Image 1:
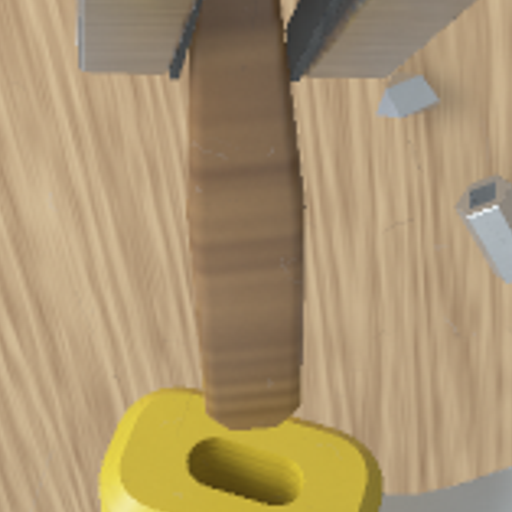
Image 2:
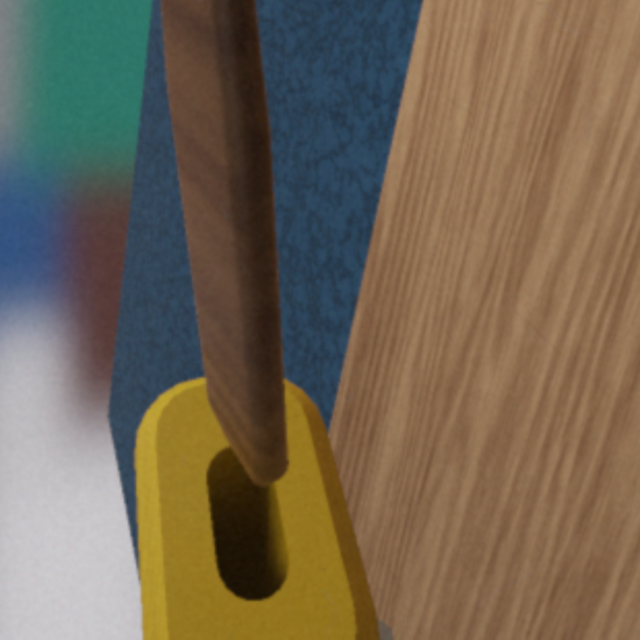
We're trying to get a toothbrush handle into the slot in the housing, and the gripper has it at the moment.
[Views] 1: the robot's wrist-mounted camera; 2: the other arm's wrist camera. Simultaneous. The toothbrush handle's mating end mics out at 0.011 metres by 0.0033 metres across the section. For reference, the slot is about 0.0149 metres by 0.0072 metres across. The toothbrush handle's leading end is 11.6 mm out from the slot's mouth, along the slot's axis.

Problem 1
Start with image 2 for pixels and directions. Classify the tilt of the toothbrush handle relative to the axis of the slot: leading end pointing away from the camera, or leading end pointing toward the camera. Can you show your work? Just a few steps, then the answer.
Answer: If it were straight, the toothbrush handle would be seen about 29° from end-on
It's seen about 33° from end-on
Its rear end leans 33 - 29 = 4° away from the camera, so its leading end points toward the camera
Final answer: Toward

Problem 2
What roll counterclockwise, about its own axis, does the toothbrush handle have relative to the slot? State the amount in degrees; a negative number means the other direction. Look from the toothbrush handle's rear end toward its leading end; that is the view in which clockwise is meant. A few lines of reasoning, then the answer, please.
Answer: Across its leading end, its midline runs from (239, 460) to (257, 449)
Matched to the slot, that would run from (238, 456) to (259, 453)
So it's rolled about 22° counterclockwise
Final answer: 22
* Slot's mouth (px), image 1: (245, 471)
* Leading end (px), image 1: (253, 421)
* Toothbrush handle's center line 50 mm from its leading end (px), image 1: (242, 130)
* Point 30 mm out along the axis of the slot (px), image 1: (264, 330)
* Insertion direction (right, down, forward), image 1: [0.08, 0.59, 0.80]
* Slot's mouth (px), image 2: (245, 516)
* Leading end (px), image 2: (248, 455)
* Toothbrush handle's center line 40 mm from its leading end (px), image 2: (214, 95)
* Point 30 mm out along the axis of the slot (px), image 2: (248, 327)
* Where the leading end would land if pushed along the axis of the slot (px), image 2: (247, 517)
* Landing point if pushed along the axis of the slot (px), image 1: (246, 470)
